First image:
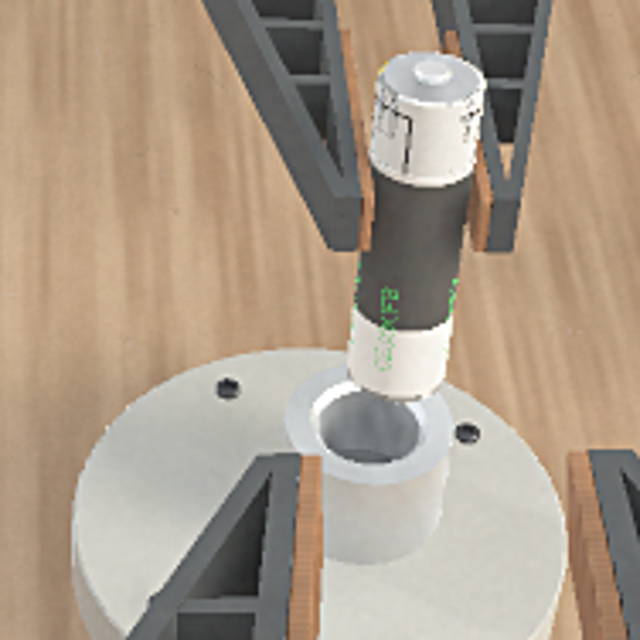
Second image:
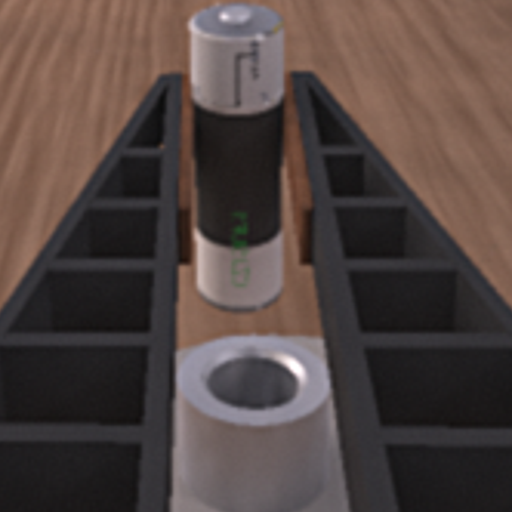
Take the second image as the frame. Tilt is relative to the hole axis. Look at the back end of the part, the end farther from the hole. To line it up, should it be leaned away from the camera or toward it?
Away

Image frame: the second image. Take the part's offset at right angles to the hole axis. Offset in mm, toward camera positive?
-4.4 mm

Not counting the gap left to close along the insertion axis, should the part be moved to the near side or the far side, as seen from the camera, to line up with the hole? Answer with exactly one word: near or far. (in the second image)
near

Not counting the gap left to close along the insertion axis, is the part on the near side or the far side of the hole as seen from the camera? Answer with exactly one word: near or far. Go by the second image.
far

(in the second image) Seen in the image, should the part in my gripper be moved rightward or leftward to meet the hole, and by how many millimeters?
Rightward, 2.2 mm

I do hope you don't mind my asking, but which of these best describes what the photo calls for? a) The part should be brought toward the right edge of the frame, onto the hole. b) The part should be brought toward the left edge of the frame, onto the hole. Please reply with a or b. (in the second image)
a

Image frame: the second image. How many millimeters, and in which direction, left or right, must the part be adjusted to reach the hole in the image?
2.2 mm, right
